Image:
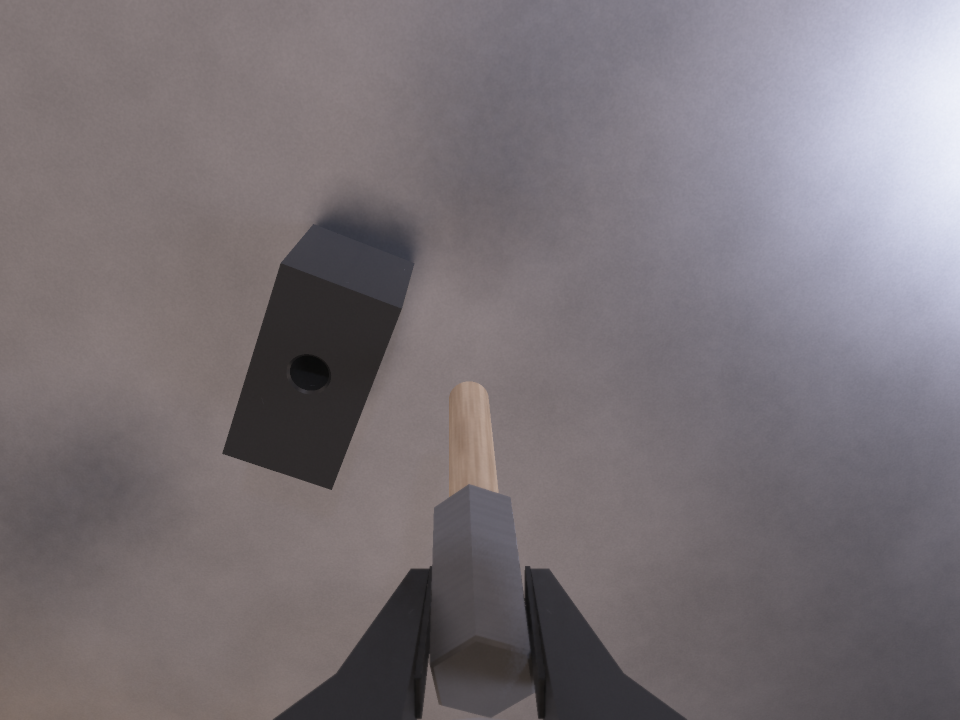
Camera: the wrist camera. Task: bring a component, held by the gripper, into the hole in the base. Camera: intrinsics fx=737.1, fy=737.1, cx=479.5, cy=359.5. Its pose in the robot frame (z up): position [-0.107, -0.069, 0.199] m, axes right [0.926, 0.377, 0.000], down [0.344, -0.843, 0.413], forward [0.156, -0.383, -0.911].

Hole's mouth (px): x=308, y=374
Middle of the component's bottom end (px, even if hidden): x=468, y=398
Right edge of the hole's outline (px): x=328, y=379
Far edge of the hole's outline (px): x=305, y=391
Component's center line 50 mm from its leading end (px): x=476, y=539
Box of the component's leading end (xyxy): [451, 382, 486, 413]
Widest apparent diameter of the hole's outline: 40 px
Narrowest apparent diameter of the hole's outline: 34 px
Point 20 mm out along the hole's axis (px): x=289, y=413
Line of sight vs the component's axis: 28°
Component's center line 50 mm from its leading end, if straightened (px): x=464, y=537
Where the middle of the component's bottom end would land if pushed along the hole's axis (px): x=469, y=372
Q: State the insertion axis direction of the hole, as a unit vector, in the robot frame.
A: [0.00, 0.00, -1.00]
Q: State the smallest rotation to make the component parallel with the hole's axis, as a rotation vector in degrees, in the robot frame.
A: [0, -2, 0]
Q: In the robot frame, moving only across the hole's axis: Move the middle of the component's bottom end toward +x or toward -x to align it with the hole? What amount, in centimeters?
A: -x, 3.62 cm
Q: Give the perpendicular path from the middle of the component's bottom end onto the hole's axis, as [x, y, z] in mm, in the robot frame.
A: [-36.2, -15.4, 0.0]
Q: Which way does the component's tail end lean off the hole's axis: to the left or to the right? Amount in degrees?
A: Right, 2°
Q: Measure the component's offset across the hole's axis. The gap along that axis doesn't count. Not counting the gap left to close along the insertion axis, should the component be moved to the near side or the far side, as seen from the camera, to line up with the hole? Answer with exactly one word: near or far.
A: far
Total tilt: 2°
